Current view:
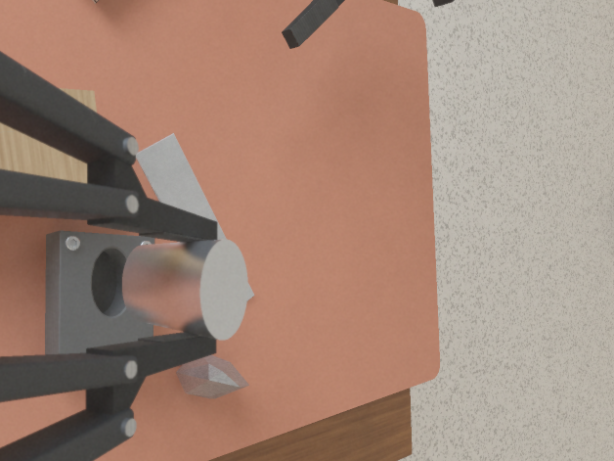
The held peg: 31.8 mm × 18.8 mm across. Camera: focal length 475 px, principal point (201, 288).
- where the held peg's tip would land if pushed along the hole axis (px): (109, 282)
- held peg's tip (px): (143, 283)
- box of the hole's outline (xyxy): [92, 248, 131, 316]
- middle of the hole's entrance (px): (112, 282)
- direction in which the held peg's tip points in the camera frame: [-0.56, -0.05, 0.83]
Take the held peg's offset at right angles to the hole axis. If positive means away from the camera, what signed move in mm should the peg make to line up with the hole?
+1.5 mm
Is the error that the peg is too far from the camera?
No
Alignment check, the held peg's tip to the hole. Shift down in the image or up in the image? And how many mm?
0.0 mm
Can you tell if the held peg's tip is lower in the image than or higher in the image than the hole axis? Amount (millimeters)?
0.0 mm
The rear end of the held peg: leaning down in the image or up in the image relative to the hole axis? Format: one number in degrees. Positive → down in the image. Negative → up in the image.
1
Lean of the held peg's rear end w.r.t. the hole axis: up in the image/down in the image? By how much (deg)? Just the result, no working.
down, 1°
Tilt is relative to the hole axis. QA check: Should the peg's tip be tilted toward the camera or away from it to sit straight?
The tip should be tilted 2° away from the camera.
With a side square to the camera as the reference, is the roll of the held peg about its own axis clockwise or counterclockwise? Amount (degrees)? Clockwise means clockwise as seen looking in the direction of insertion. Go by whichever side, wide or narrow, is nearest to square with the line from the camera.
counterclockwise, 4°
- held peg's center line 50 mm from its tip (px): (213, 289)
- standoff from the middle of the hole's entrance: 37.4 mm
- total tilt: 2°
